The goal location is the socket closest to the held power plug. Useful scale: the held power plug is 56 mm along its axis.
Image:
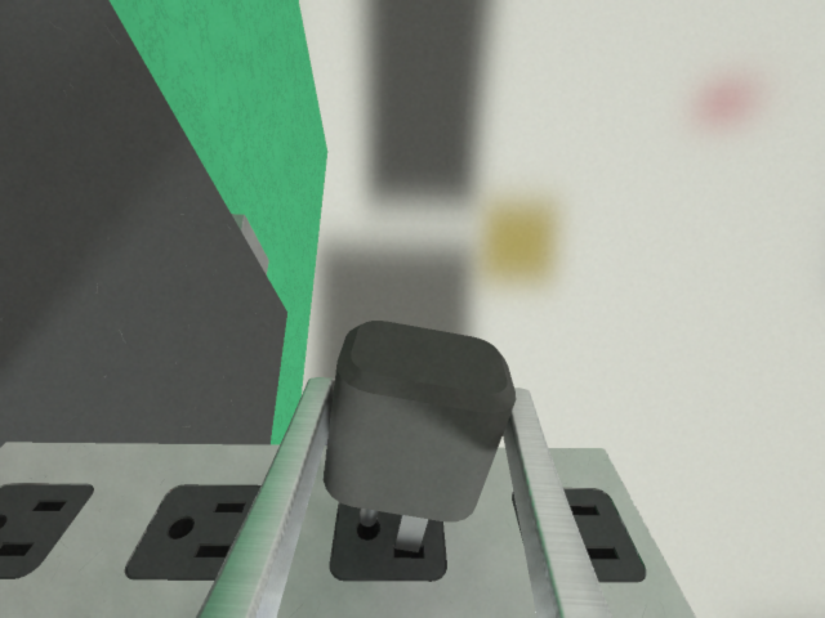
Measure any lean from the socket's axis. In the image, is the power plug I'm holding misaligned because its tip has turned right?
No
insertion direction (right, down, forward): [-0.02, 0.88, 0.48]
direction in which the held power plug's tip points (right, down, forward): [-0.17, 0.87, 0.46]
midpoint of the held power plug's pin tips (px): (388,523)
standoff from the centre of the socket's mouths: 3 mm
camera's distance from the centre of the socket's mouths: 13.3 cm
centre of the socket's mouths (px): (389,528)

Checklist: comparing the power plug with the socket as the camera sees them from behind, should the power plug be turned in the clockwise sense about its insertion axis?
No

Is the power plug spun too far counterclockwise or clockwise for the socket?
Clockwise
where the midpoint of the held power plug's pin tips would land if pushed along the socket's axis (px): (388,529)
